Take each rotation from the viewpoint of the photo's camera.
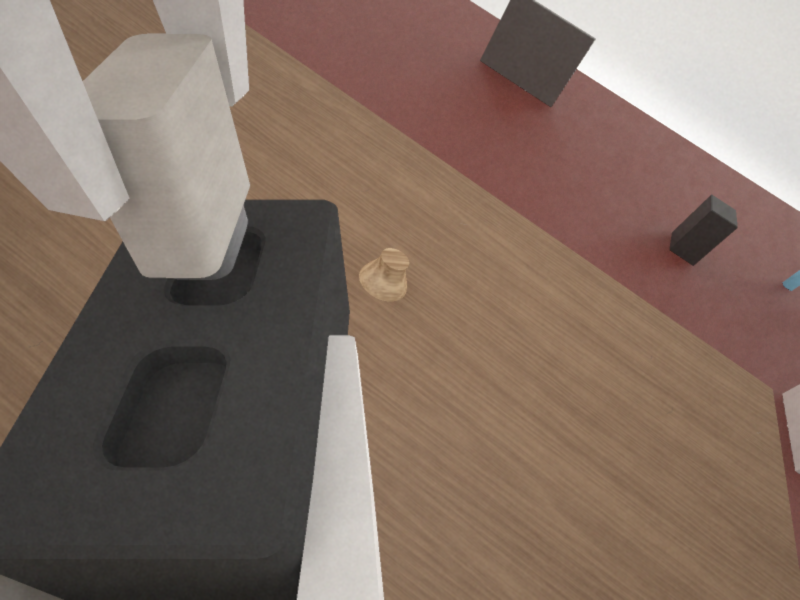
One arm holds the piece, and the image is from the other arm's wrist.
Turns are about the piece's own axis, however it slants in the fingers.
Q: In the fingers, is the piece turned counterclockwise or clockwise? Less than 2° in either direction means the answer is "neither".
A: Counterclockwise
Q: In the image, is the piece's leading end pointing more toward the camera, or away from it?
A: Away
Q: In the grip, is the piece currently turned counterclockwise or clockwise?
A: Counterclockwise
